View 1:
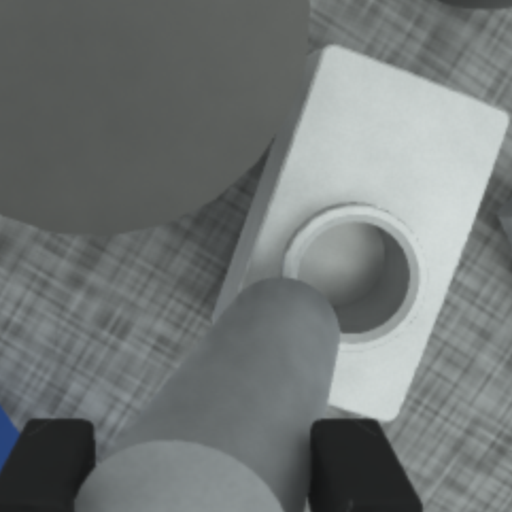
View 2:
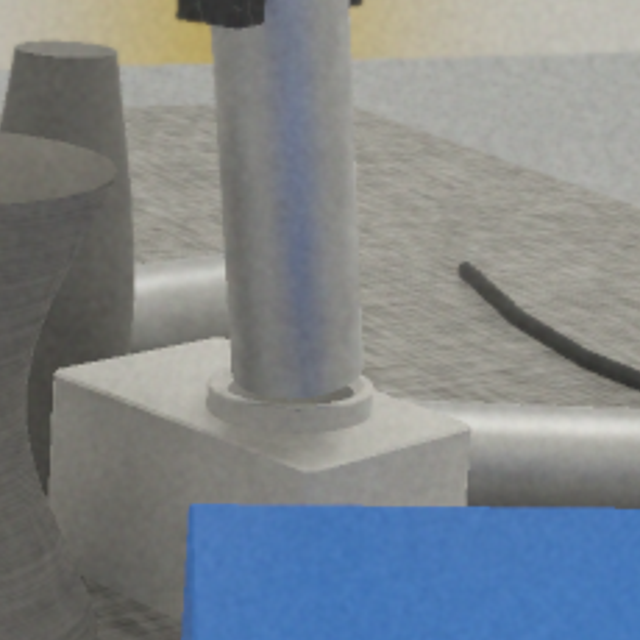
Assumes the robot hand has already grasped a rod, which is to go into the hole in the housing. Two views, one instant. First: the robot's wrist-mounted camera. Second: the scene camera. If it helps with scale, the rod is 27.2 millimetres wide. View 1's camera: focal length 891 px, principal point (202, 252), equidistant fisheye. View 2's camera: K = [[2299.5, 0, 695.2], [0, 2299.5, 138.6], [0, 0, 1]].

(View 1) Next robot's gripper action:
Swing the rod's back end 11.5° right, pivoting on its leading end. Shift the rod 18.6 mm right and 11.0 mm up in the image. Then guide it straight in.
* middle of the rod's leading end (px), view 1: (280, 335)
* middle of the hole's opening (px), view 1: (355, 280)
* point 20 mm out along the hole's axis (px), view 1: (371, 297)
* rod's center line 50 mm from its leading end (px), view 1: (247, 404)
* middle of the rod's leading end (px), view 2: (297, 368)
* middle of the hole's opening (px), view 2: (291, 382)
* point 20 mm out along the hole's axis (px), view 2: (296, 294)
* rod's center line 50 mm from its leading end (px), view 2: (286, 146)
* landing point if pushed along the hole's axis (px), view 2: (295, 413)
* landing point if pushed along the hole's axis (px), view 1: (277, 325)
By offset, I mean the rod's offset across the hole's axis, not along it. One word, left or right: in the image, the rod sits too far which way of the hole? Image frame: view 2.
right
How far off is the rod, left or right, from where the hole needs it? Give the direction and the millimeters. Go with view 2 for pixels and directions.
1.2 mm right
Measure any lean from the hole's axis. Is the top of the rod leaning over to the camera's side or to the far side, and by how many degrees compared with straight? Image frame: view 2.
To the camera's side, 10.0 degrees.
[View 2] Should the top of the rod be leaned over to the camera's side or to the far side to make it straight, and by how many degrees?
To the far side, 10.0 degrees.
